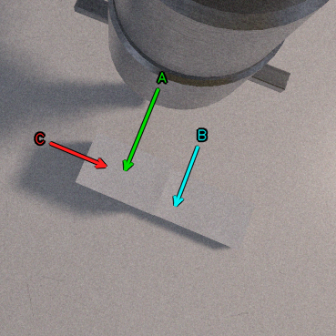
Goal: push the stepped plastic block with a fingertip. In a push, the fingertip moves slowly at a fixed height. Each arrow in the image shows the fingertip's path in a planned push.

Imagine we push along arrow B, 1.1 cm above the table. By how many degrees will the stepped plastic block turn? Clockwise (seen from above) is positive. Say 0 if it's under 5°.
30

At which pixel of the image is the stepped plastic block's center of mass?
[145, 184]
